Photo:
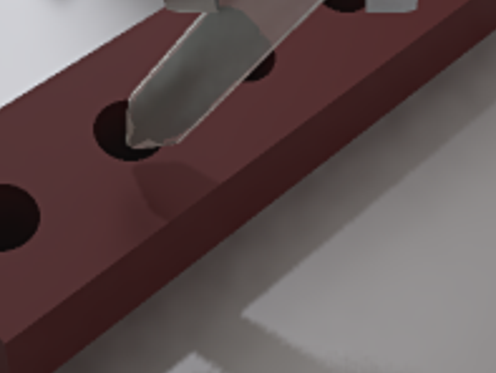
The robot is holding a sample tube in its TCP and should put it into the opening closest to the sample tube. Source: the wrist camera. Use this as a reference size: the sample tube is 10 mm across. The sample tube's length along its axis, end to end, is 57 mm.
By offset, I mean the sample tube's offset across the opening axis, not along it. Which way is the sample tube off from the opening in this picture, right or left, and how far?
Right, 0.8 mm
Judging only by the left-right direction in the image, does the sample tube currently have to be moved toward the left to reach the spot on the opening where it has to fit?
Yes
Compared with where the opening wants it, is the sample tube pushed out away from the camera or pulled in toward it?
Pulled in
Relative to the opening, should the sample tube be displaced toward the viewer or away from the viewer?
Away from the viewer
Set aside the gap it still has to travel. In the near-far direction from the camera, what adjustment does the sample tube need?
Move it farther from the camera.
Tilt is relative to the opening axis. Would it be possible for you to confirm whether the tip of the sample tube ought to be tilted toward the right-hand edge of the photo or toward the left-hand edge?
It ought to be tilted toward the right-hand edge.
